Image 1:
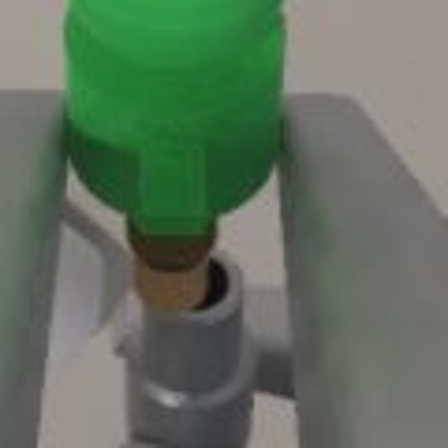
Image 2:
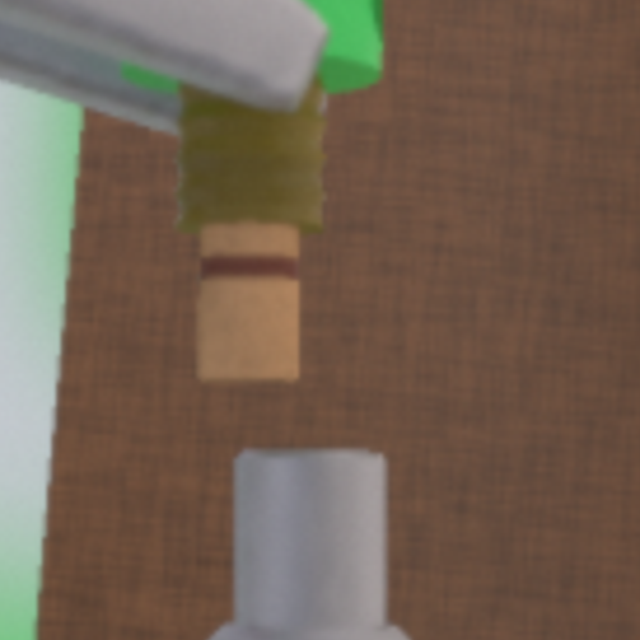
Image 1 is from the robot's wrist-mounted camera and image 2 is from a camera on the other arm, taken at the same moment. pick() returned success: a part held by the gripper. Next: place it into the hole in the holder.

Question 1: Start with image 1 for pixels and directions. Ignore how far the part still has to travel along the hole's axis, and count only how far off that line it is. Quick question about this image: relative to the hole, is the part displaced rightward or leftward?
It's displaced leftward.

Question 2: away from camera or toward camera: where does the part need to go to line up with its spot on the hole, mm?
away from camera, 4 mm

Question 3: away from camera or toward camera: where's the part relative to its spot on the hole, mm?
toward camera, 4 mm

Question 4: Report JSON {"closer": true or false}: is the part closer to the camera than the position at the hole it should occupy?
{"closer": true}
